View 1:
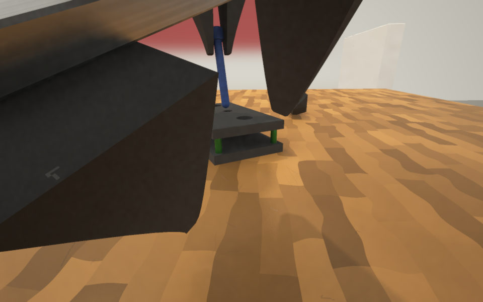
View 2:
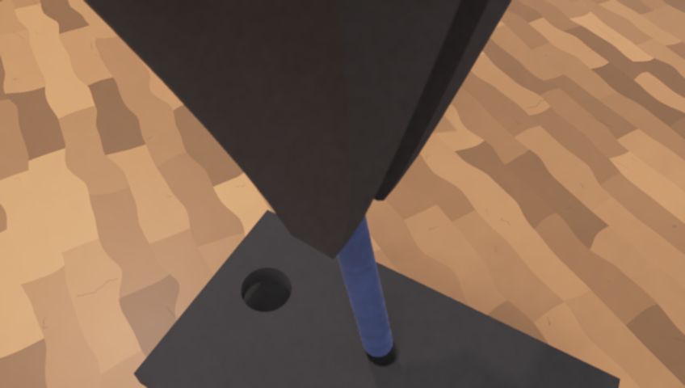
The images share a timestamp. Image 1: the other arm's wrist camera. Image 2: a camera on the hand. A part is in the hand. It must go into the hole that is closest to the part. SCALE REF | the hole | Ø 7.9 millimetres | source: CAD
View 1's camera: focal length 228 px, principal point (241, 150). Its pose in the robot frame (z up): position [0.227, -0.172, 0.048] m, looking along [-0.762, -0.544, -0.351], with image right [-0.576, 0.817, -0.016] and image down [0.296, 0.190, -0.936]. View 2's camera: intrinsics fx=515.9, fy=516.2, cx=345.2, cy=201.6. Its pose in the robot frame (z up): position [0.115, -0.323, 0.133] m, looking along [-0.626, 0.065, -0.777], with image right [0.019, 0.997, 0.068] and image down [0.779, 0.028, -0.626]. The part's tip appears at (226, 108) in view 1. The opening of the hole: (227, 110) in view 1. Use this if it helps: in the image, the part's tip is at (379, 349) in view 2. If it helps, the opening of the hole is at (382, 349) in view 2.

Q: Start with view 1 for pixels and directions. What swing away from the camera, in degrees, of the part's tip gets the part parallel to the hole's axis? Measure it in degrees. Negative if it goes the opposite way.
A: 16
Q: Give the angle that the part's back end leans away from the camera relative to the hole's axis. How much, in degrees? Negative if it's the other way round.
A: 16
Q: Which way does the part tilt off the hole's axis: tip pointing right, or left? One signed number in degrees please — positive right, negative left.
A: 5
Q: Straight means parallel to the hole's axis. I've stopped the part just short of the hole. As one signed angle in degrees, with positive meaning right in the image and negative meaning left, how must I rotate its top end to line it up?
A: 5°
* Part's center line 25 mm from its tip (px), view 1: (222, 80)
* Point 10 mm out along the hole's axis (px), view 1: (227, 99)
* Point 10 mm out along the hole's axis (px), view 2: (387, 332)
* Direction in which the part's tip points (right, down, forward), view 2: [0.18, 0.73, 0.66]
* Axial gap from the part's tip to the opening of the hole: 3 mm
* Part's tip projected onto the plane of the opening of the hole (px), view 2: (378, 353)
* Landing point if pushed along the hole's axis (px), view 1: (226, 110)
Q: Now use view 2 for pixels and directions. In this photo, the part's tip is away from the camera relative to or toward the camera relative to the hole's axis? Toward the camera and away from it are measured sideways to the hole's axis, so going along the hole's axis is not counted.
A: Toward
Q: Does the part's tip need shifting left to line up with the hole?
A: No
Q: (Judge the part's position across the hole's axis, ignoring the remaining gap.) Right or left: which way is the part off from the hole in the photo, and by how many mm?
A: Left, 1 mm
